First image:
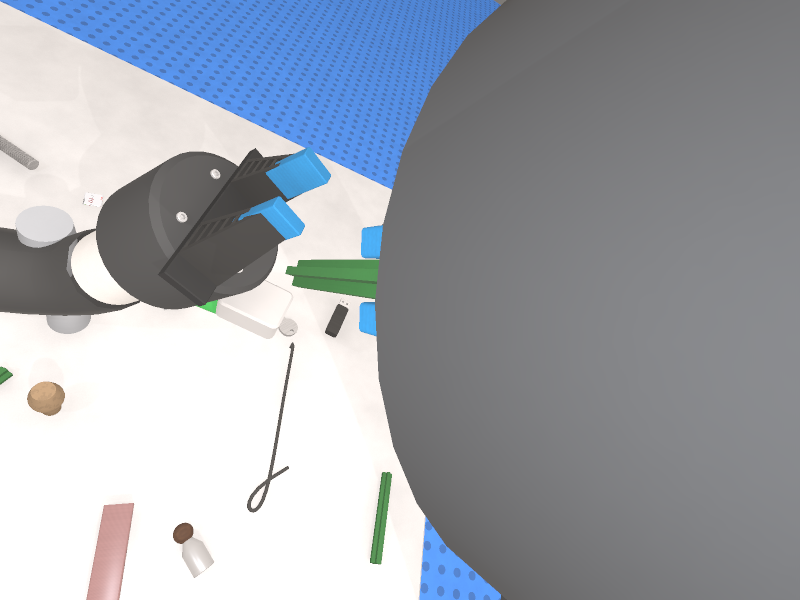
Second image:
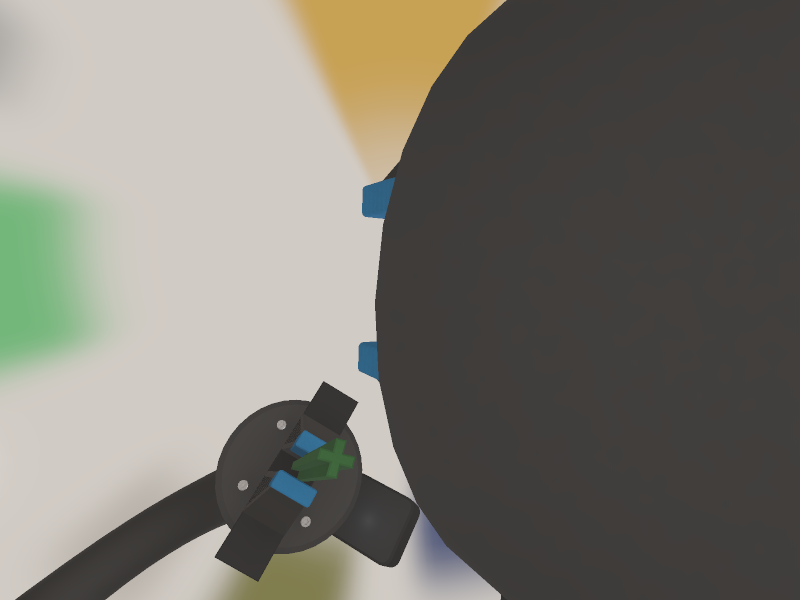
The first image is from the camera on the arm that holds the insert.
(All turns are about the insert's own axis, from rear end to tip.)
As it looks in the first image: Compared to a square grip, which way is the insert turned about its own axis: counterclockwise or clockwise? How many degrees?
clockwise, 15°
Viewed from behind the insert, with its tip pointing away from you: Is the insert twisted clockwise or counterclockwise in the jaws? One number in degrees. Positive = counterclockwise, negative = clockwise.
-15
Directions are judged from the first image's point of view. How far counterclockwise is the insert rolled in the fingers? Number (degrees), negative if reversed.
-15
